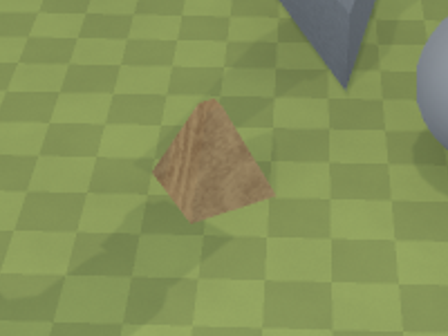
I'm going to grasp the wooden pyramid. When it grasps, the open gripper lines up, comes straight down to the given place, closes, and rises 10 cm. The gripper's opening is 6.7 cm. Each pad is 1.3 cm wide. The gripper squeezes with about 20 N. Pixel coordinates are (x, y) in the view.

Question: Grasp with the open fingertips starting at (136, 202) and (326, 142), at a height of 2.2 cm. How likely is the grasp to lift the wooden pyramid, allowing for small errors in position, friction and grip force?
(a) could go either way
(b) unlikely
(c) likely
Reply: b
